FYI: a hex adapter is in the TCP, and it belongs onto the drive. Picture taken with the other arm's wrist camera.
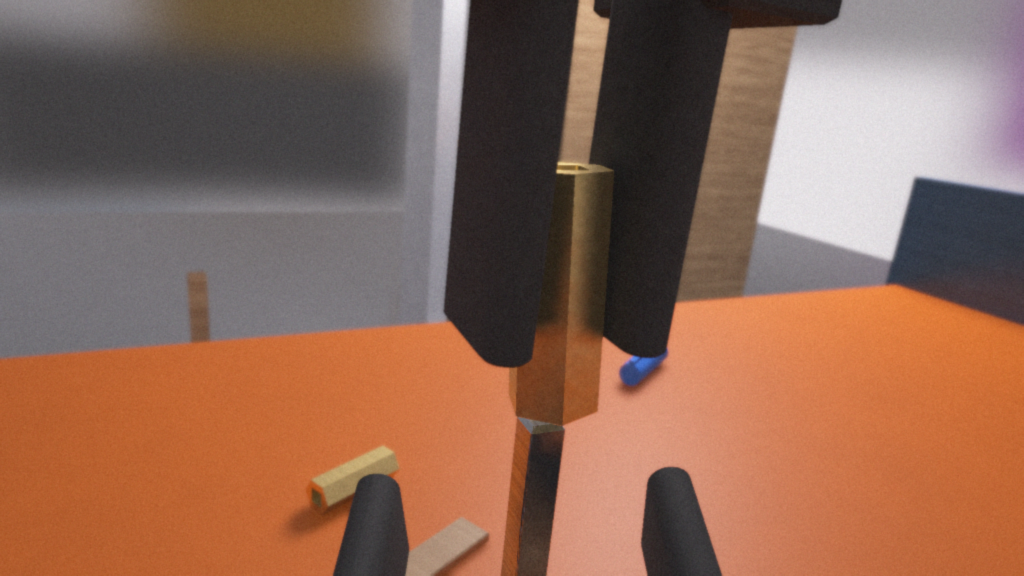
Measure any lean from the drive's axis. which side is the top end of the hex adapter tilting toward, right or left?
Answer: left
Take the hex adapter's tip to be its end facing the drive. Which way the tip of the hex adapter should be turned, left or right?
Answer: It should be turned to the left.
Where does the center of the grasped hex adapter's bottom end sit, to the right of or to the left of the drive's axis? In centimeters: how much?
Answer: right, 0.15 cm
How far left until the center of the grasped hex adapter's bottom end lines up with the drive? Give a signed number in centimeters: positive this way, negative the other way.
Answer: 0.15
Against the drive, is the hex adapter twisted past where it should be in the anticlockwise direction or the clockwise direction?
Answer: clockwise
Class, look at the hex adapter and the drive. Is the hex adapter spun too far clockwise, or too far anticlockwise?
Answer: clockwise
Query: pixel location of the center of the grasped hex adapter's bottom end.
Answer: [551, 404]
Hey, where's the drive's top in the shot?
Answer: [541, 417]
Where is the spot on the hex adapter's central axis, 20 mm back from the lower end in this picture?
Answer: [557, 288]
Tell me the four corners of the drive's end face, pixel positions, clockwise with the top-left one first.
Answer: [520, 412], [548, 408], [562, 423], [533, 427]
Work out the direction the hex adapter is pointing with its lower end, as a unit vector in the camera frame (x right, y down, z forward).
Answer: [-0.02, 0.96, 0.29]
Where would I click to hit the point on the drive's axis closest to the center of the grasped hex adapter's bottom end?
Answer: [543, 402]
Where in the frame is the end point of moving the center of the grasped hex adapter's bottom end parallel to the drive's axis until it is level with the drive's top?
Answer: [550, 419]
